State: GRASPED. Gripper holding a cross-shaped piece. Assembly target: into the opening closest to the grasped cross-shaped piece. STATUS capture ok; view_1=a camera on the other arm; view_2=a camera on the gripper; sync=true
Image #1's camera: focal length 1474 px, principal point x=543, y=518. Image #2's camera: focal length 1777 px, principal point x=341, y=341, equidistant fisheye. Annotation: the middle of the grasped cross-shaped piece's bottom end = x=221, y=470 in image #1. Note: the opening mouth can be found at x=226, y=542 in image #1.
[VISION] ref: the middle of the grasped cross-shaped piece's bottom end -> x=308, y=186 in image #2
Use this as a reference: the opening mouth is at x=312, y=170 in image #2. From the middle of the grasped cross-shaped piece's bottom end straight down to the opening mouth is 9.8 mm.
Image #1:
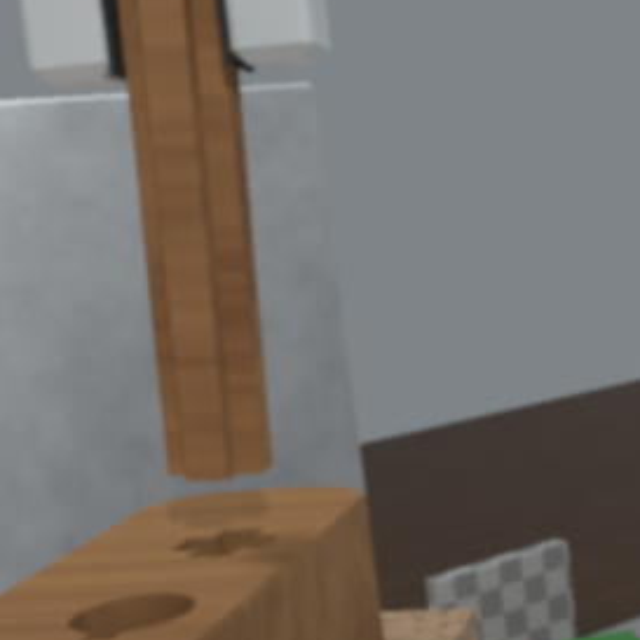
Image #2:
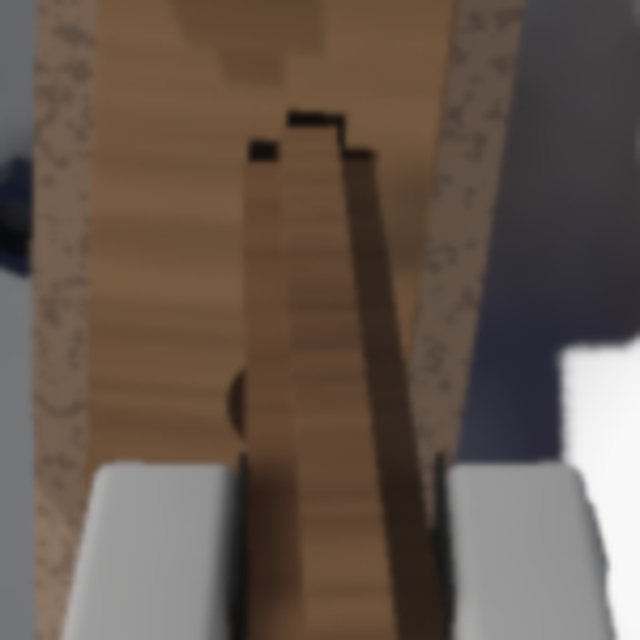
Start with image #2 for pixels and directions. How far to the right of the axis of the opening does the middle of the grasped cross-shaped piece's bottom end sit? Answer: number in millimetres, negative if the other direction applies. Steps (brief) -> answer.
Tip at x=308, y=186, opening at x=312, y=170
Gap along the axis ≈ 9.8 mm
Pushed straight in, it lands at x=310, y=144
Its miss has a component of 3.1 px left
Scale that way ≈ 9.22 px/mm
Offset = 3.1 / 9.22 = 0.3 mm
Answer: -0.3
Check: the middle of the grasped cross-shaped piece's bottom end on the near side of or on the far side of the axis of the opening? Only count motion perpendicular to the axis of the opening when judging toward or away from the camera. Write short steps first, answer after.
Image #2: tip at x=308, y=186, opening at x=312, y=170
Image #1: tip at x=221, y=470, opening at x=226, y=542
Let g be the gap along the axis, d the offset away from image #2's camera, and s the offset to the right in image #2
s ≈ -0.3 mm
In image #2 it looks 1.6 mm out along the axis: 0.45 g + 0.89 d = 1.6
In image #1 it looks 10.3 mm out along the axis: 0.97 g - 0.22 d - 0.08 s = 10.3
Solving: g = 9.9 mm, d = -3.2 mm
Answer: Near side
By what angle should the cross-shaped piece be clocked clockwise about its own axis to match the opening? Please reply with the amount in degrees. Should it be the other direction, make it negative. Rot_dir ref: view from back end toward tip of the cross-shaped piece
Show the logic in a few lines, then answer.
Across its tip, its midline runs from x=242, y=187 to x=373, y=184
Matched to the opening, that would run from x=242, y=182 to x=372, y=189
So it's rolled about 5° counterclockwise
Answer: 5
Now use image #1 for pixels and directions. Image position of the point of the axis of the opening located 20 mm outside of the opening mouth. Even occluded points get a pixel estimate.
x=205, y=403
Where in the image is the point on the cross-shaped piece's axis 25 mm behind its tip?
x=204, y=292
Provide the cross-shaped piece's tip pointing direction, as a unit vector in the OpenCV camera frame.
[0.04, 0.97, 0.26]
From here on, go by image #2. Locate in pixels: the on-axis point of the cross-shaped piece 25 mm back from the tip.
x=318, y=314
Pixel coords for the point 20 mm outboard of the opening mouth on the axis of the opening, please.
x=308, y=261
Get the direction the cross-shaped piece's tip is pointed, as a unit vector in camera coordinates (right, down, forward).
[-0.05, -0.54, 0.84]
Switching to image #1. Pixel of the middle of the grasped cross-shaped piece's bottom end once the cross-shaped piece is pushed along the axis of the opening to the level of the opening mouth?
x=231, y=536
